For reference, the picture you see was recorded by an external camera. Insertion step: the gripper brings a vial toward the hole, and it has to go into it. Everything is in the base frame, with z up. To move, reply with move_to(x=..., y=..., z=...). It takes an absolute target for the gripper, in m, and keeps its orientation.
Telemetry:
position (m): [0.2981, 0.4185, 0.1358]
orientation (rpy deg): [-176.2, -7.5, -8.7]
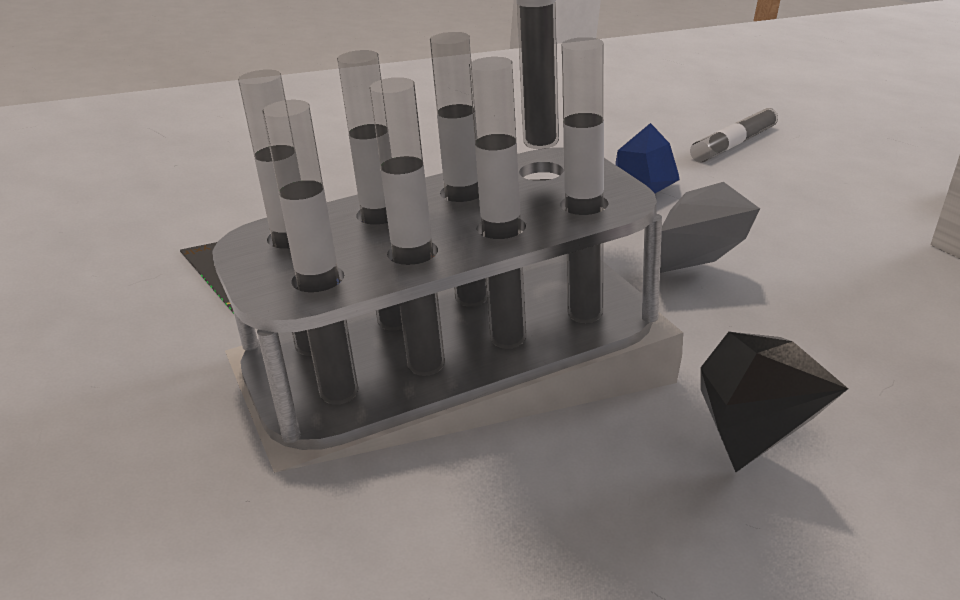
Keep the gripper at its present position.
move_to(x=0.2981, y=0.4185, z=0.1358)
